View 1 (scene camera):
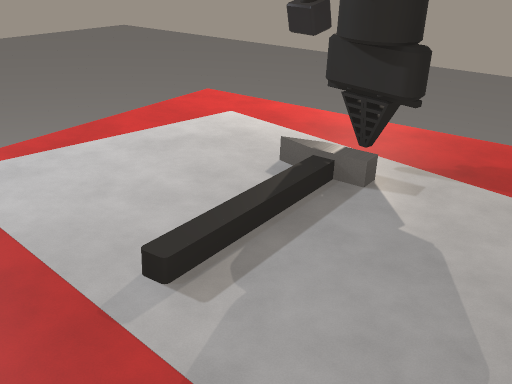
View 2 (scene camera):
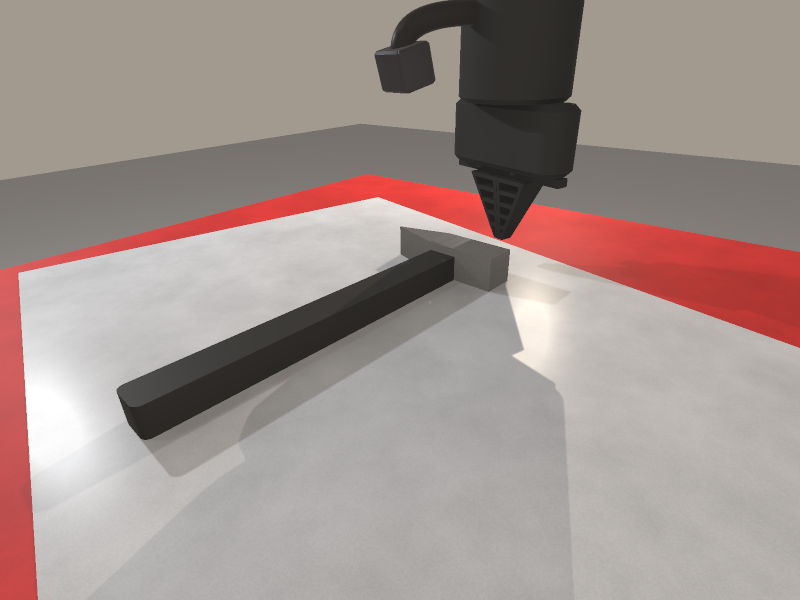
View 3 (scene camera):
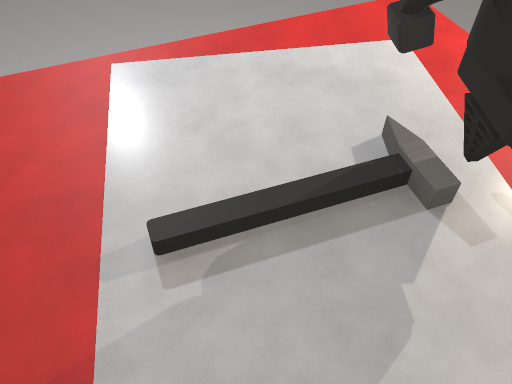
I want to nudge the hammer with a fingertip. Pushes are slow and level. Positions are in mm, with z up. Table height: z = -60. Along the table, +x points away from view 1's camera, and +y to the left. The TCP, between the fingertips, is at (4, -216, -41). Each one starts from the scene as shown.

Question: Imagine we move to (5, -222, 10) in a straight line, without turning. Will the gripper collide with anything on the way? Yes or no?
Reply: No

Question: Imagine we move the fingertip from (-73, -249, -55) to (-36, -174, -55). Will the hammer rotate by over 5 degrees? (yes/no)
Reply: no

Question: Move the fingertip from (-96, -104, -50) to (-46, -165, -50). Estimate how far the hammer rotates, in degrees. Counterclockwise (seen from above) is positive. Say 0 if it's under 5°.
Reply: 28

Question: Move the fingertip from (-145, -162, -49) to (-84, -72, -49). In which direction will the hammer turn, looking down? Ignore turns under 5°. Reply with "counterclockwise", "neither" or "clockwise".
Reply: clockwise

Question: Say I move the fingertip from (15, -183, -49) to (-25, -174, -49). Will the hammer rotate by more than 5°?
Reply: No.

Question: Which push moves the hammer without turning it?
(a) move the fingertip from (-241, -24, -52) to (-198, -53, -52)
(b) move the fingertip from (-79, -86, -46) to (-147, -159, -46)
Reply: (a)

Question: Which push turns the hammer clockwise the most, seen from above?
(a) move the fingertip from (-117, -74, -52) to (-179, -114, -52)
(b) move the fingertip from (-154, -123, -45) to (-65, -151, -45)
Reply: (b)

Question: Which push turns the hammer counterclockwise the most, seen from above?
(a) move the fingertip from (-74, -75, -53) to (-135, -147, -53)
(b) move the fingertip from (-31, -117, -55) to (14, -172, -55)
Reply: (a)

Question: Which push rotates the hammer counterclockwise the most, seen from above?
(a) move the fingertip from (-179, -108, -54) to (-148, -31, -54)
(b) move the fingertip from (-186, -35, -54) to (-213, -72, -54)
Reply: (b)

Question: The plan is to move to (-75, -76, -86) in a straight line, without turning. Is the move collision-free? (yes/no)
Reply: no
